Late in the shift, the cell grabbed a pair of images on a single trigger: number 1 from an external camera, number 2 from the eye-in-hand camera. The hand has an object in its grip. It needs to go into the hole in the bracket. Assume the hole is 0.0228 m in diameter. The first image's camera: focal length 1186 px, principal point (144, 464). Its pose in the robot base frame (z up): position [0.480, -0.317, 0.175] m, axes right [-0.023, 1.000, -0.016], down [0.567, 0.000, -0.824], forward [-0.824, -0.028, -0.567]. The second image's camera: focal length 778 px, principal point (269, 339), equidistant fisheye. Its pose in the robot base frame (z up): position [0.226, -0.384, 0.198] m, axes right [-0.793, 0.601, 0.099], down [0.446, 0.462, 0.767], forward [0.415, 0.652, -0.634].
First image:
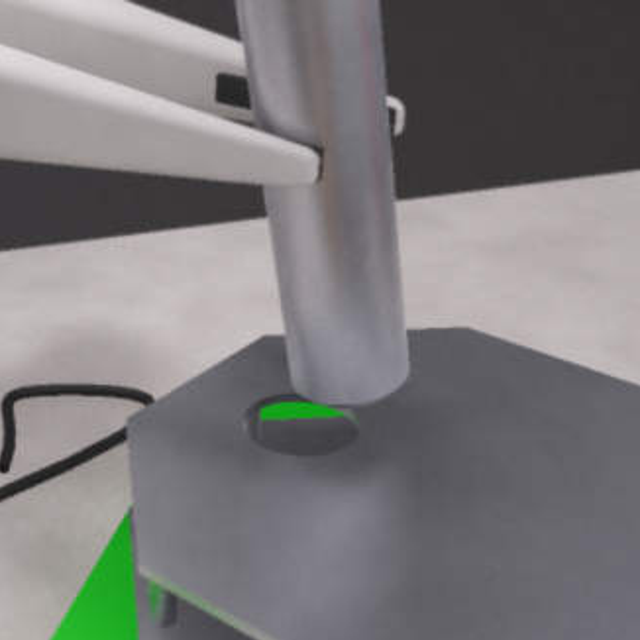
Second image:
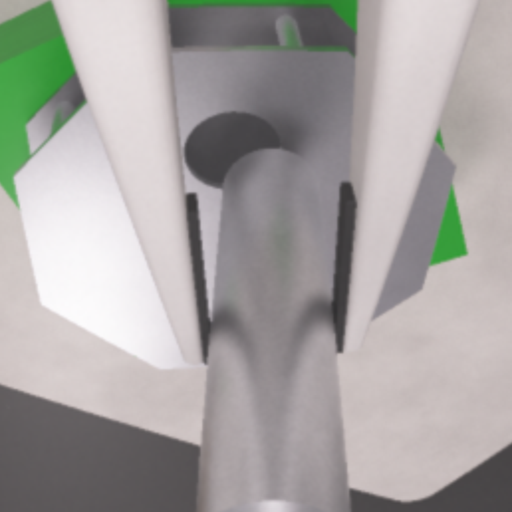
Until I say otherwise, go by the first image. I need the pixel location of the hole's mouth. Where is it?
(301, 423)
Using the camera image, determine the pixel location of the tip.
(350, 382)
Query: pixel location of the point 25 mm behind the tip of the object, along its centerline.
(337, 263)
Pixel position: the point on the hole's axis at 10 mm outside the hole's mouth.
(304, 378)
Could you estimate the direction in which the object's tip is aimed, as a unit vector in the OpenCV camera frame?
[0.19, 0.82, 0.54]
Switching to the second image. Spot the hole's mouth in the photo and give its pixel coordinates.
(232, 152)
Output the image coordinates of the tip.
(271, 187)
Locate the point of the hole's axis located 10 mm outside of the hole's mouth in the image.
(235, 178)
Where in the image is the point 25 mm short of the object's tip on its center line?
(271, 249)
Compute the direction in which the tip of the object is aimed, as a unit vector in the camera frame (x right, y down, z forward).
[0.00, -0.67, 0.75]
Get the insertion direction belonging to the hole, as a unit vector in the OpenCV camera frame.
[-0.10, -0.77, 0.63]
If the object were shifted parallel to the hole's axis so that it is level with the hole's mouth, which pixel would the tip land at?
(268, 168)
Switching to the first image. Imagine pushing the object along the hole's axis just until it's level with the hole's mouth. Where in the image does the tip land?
(347, 414)
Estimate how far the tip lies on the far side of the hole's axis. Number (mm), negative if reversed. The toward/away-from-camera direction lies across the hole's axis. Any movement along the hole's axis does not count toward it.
4.6
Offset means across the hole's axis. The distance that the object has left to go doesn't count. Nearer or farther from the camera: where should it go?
nearer
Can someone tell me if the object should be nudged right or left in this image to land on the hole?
It should be nudged left.
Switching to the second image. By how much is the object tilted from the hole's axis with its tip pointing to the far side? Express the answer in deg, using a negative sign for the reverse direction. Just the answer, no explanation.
9
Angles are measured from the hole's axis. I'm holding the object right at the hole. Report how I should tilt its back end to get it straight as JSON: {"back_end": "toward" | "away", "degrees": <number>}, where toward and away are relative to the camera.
{"back_end": "away", "degrees": 9}
